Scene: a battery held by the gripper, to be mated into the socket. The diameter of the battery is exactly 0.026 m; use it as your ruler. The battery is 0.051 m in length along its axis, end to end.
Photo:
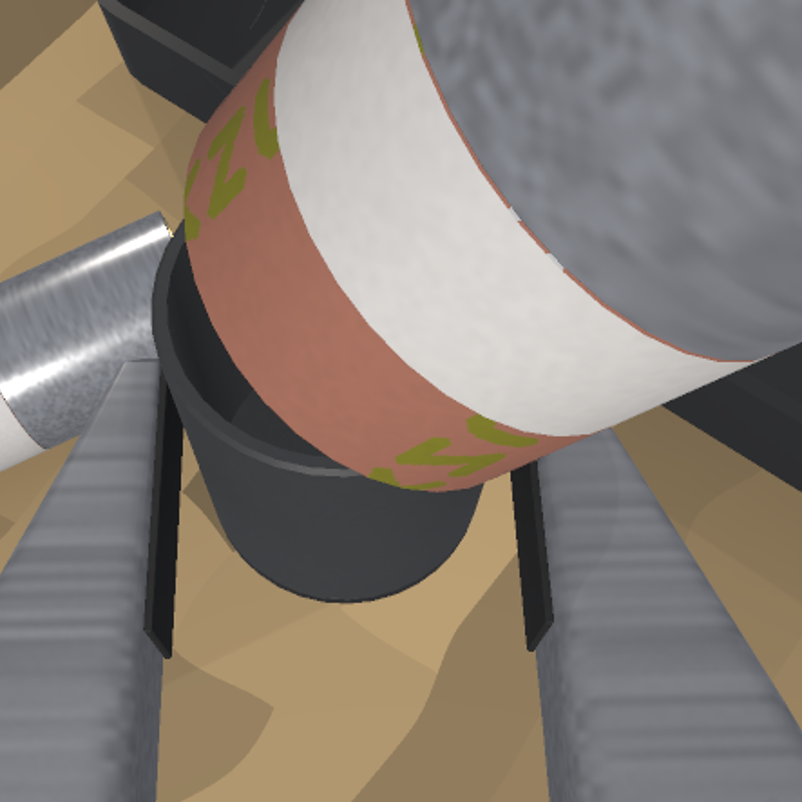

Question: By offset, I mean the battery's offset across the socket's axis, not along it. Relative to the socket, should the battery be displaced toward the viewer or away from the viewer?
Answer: Away from the viewer

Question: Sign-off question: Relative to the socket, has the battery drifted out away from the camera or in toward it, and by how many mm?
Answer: In toward the camera, 9.6 mm

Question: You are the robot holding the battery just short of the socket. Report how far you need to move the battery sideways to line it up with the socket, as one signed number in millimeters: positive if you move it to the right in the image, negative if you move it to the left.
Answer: -3.0 mm

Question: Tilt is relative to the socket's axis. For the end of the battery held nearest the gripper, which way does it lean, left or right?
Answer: right

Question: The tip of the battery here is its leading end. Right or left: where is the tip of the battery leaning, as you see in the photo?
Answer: left

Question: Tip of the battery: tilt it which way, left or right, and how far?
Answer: 34.6° to the right
